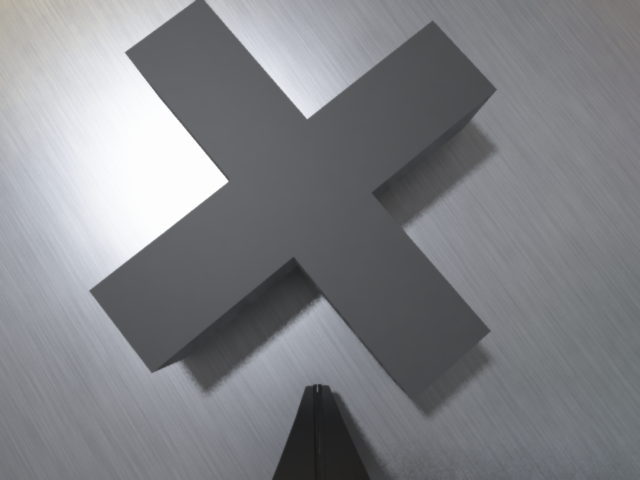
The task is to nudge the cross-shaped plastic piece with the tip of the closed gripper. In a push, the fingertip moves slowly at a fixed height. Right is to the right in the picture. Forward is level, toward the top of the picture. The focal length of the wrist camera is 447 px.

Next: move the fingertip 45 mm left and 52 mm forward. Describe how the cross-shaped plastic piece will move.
It slides, and turns clockwise by about 25° (seen from above).

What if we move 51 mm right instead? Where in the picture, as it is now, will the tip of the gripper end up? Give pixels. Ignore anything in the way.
(477, 392)

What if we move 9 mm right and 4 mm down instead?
(345, 389)

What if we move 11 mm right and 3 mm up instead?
(353, 394)

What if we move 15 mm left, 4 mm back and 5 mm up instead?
(268, 411)
